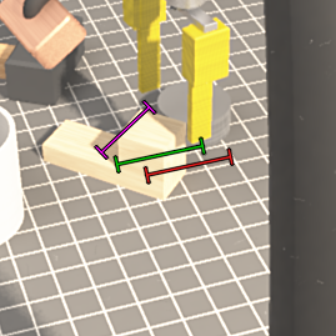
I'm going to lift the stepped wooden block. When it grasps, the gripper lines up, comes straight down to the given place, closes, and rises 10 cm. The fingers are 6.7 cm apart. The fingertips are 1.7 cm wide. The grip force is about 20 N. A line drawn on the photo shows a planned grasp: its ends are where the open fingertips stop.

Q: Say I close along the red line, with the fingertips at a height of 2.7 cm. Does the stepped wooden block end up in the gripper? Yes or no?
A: No
